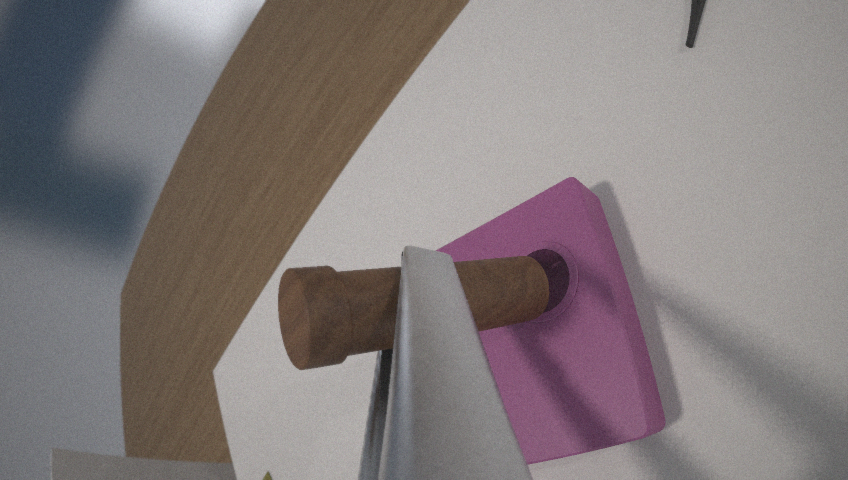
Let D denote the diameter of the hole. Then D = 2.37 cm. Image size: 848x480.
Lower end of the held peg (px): [524, 288]
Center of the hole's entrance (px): [540, 280]
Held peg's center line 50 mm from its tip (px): [403, 306]
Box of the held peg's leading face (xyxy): [503, 255, 549, 320]
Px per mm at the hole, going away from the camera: 2.3
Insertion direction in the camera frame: [0.69, 0.26, 0.68]
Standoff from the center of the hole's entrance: 5 mm
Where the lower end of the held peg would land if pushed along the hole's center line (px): [532, 290]
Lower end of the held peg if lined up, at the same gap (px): [533, 278]
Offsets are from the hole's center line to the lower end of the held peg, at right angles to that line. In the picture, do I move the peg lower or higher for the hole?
Move it higher in the picture.
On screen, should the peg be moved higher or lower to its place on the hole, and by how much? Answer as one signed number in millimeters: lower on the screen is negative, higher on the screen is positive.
+4 mm
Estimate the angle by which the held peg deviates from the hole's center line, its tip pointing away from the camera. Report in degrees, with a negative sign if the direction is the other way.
-8
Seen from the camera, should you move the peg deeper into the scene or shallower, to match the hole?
Shallower
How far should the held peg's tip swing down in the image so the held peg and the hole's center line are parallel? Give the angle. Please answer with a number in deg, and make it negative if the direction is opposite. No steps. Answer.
19
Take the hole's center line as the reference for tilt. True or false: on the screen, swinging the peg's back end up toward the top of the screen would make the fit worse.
False
